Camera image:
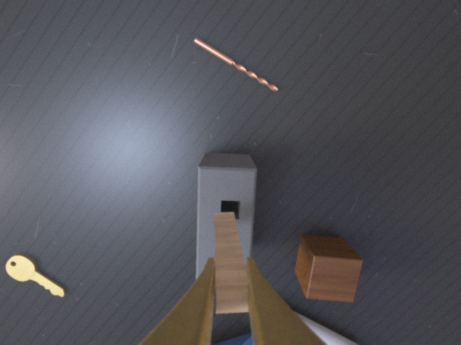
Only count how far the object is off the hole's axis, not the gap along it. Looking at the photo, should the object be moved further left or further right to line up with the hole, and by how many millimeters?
Further right, 3.0 mm
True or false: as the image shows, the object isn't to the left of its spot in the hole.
False
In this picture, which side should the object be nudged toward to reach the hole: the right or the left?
It should be nudged toward the right.
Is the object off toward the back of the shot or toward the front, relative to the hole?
Toward the back
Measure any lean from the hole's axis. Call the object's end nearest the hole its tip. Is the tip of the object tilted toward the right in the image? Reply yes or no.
no
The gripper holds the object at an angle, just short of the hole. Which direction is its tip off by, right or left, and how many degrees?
Left, 3 degrees
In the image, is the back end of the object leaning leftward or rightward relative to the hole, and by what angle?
Rightward, 3°
